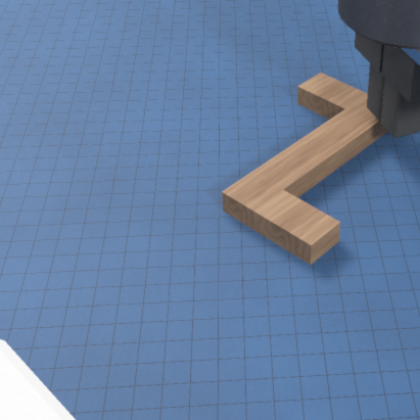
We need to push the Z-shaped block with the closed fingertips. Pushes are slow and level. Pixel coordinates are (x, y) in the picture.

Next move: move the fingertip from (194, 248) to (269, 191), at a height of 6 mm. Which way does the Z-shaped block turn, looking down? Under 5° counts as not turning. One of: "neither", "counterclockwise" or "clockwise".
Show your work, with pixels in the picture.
In the picture, it goes mostly right.
The center of mass is at (316, 155).
The push's line passes through the center of mass.
Pushing right, through the center of mass, slides it with almost no turn.
Answer: neither
